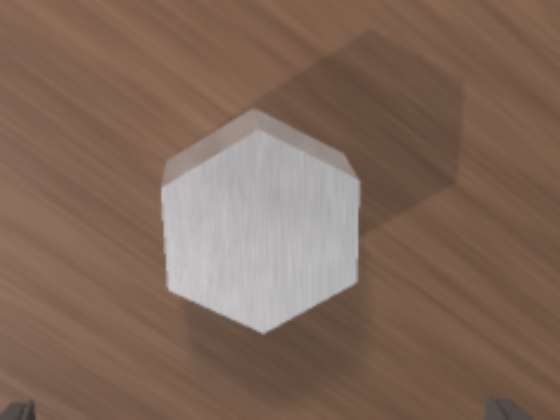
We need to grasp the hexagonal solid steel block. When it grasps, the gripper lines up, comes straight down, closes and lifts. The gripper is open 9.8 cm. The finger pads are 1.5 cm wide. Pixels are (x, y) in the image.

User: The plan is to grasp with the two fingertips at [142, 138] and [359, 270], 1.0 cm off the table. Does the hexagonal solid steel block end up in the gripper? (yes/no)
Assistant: yes
